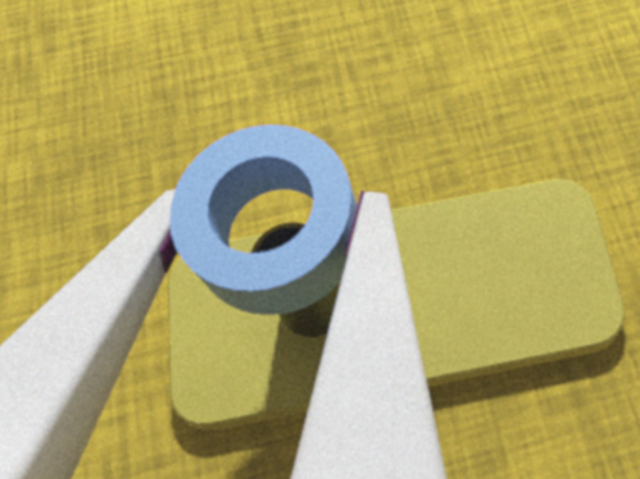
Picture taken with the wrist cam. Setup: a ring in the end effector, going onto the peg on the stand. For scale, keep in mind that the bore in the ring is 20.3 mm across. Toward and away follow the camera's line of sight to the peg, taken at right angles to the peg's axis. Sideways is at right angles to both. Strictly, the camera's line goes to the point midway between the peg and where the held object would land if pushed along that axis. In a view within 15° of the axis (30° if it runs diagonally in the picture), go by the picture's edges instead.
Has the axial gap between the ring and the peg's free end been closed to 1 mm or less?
no
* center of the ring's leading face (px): [278, 234]
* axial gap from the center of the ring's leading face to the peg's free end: 9.2 mm
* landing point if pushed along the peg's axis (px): [287, 250]
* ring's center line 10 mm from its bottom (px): [267, 215]
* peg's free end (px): [286, 255]
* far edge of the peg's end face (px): [272, 231]

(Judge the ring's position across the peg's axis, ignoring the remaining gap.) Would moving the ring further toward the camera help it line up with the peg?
Yes

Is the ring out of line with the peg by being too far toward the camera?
No
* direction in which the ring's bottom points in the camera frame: [0.01, 0.50, 0.87]

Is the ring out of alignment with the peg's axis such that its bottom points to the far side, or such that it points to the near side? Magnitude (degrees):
0°
